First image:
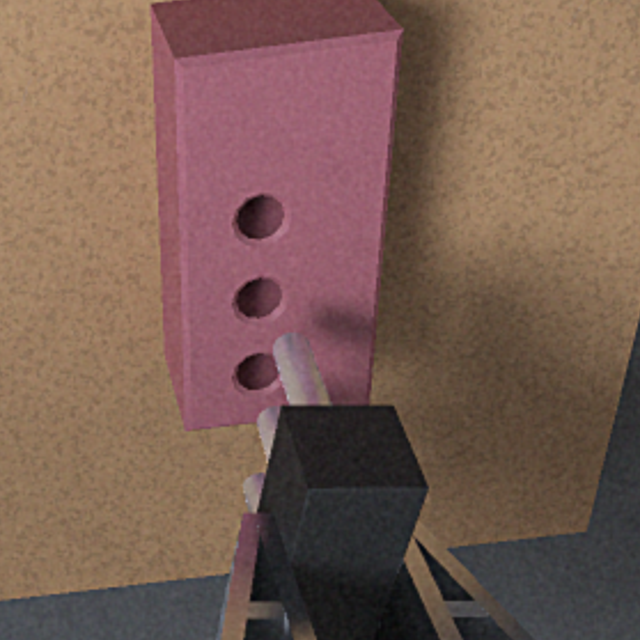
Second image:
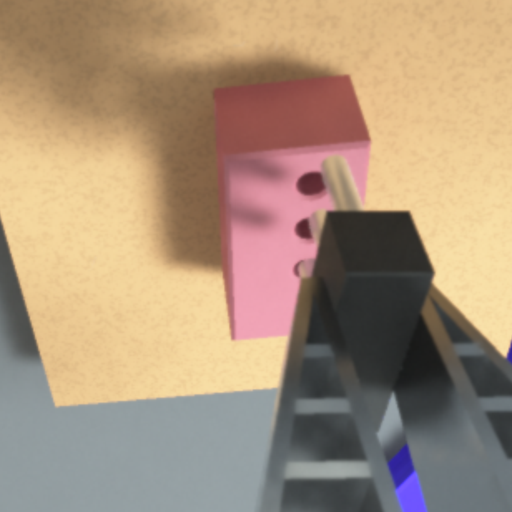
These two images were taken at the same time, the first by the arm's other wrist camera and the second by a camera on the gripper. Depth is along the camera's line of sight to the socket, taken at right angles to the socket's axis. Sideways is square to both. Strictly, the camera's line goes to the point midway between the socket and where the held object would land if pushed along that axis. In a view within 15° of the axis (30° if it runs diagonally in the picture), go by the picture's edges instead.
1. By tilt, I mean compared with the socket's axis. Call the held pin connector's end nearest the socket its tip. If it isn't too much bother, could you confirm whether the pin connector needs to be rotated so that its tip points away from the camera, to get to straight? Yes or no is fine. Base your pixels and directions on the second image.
No
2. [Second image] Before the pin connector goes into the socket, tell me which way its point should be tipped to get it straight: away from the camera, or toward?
Toward
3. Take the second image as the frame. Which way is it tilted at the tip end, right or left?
left
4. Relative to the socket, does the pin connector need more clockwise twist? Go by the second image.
No.
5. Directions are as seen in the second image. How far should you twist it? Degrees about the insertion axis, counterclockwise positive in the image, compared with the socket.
+8.2
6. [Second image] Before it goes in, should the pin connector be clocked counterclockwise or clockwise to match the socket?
counterclockwise
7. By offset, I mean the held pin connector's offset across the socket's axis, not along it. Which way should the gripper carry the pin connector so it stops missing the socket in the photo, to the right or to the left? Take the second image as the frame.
It should carry it to the left.
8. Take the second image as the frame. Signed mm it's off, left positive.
-2.6 mm
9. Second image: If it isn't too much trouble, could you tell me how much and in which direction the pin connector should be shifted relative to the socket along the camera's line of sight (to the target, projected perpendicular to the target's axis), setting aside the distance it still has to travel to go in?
12.5 mm away from the camera
